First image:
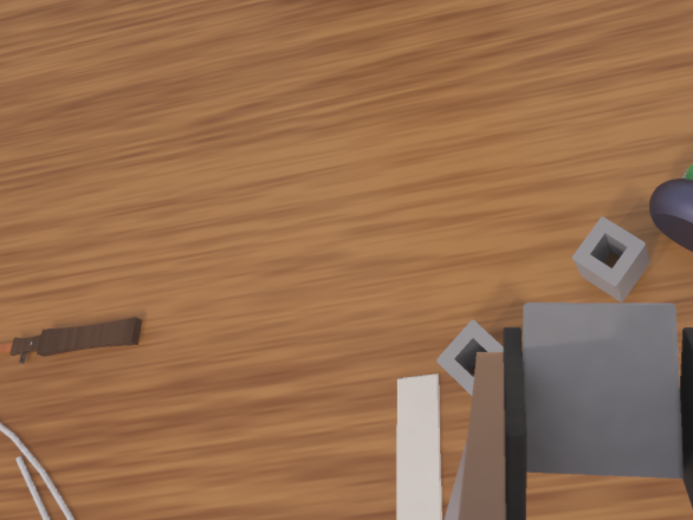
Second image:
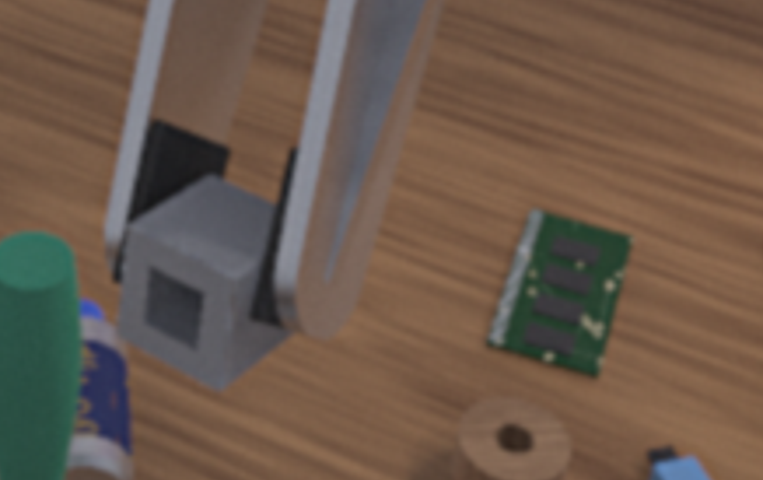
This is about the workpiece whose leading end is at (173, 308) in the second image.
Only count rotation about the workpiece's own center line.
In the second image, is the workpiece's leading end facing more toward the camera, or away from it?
Toward
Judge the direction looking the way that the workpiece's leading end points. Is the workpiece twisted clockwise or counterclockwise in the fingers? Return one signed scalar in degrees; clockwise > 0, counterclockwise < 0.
-12
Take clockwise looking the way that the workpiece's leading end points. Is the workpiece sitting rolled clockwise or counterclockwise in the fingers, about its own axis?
Counterclockwise
